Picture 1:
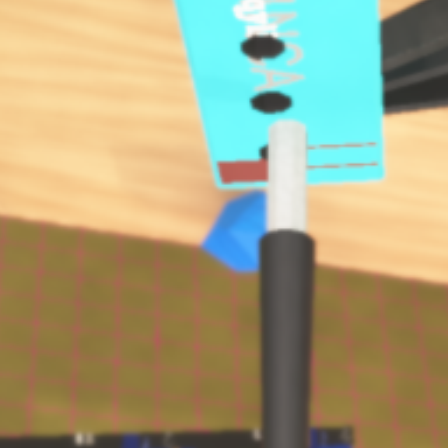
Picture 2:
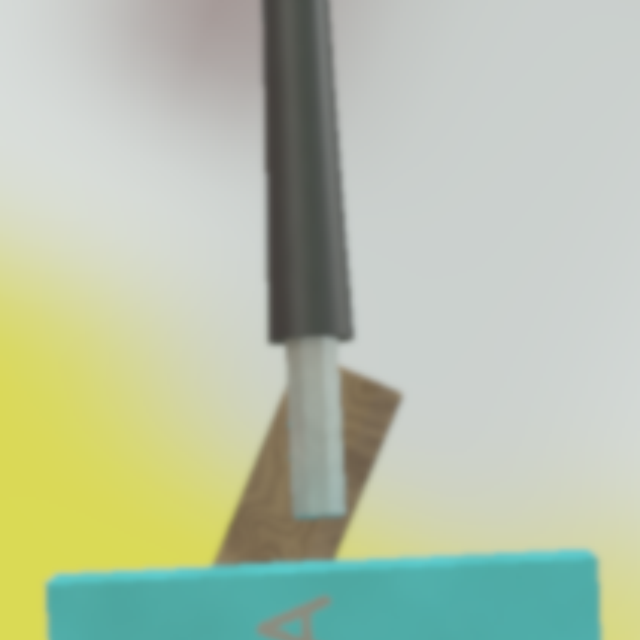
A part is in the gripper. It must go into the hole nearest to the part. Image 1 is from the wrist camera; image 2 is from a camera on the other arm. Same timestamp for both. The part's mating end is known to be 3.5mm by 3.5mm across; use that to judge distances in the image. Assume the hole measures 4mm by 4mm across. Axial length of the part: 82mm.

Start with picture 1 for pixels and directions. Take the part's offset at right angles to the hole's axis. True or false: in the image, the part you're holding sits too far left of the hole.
False

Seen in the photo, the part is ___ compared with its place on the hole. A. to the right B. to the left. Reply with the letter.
A

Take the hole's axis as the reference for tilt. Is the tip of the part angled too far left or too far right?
Too far right

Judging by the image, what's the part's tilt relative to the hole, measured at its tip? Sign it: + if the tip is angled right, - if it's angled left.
2°

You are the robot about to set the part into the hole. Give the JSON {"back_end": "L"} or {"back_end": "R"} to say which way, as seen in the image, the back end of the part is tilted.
{"back_end": "L"}
